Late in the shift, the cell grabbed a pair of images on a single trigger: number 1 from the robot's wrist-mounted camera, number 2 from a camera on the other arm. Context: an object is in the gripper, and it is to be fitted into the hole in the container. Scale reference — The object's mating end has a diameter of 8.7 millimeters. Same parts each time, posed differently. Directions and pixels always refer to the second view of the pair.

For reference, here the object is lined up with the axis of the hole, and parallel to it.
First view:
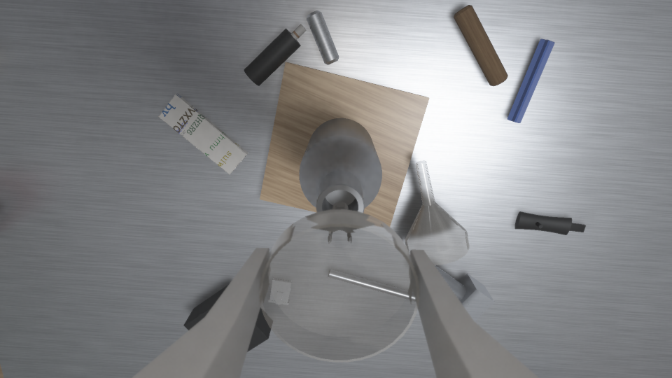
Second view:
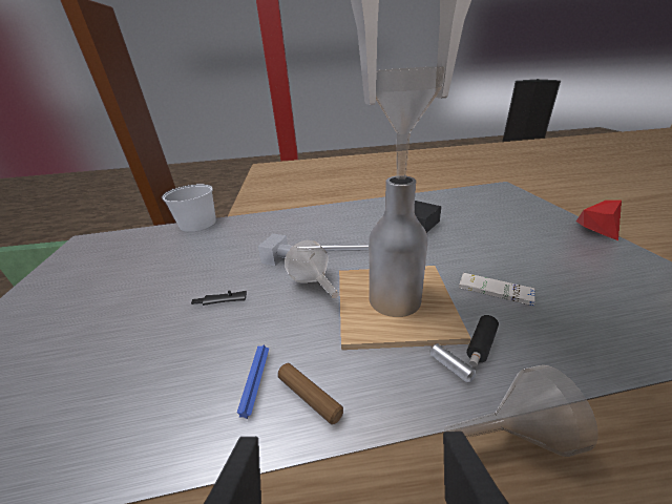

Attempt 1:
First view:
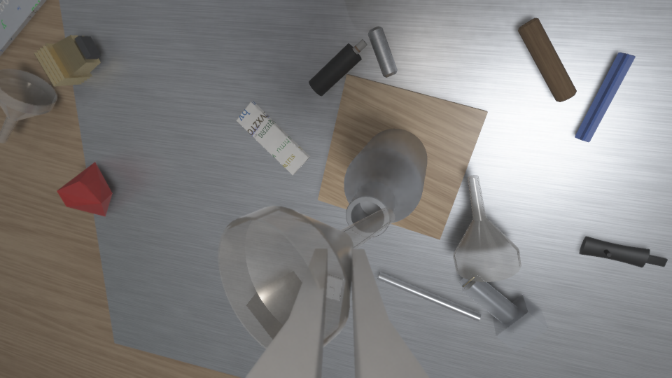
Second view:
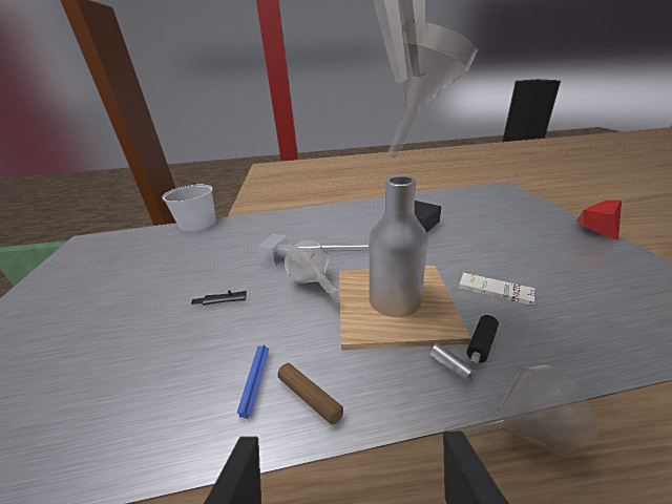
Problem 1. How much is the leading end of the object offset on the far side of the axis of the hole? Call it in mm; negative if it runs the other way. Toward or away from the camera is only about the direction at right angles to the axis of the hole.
-14.3
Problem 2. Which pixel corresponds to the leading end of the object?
(392,156)

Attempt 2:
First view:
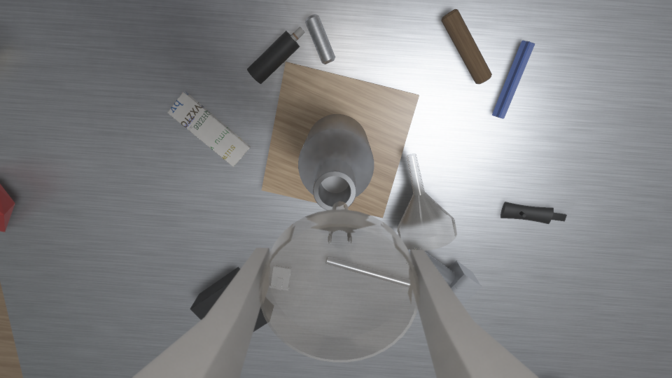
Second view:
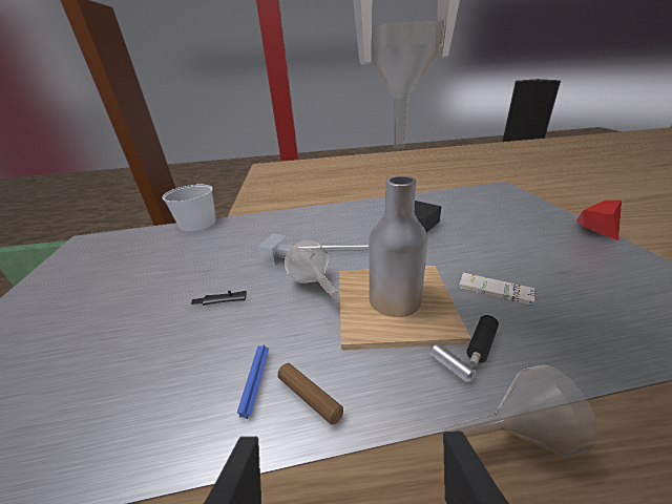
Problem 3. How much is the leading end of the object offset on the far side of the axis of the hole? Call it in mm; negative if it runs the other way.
-1.2
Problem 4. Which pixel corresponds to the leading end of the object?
(398,147)

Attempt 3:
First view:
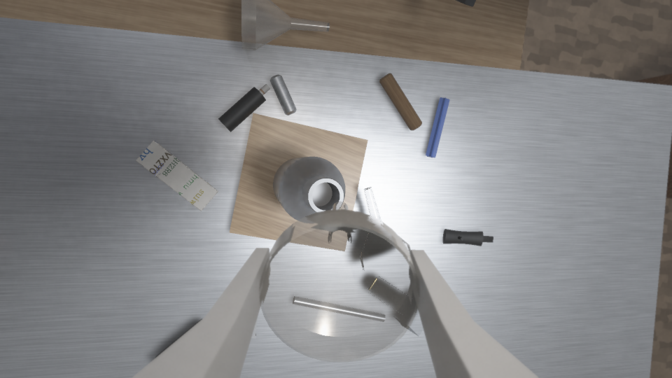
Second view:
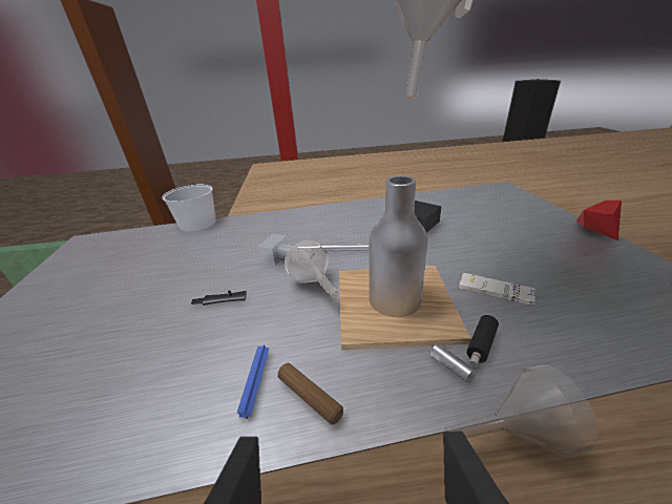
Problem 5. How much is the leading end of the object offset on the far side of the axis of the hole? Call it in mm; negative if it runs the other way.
2.3
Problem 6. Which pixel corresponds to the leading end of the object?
(410,98)

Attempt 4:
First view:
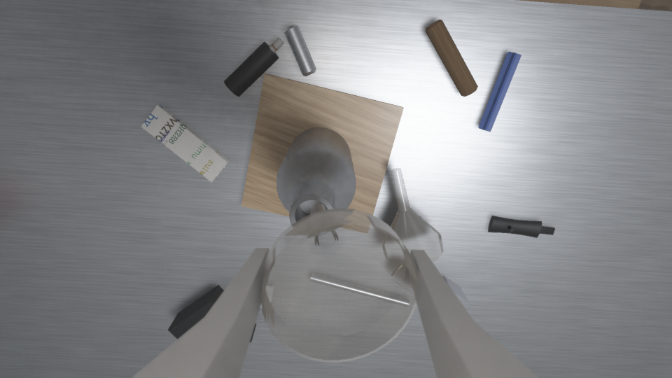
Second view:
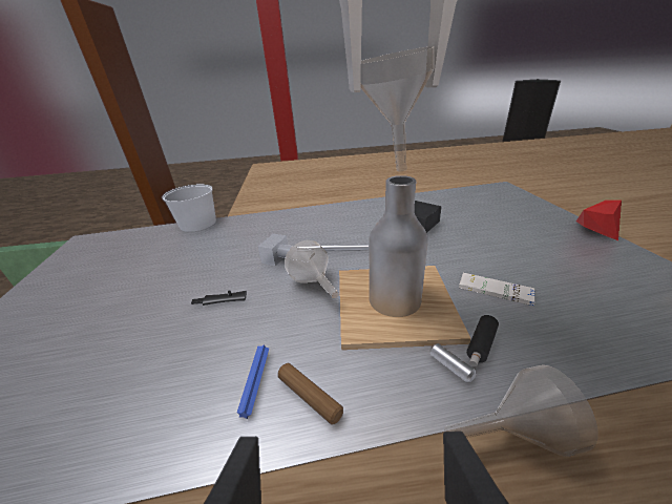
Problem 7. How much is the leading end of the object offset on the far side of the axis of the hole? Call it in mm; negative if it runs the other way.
-7.3
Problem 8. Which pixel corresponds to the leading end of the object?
(401,169)
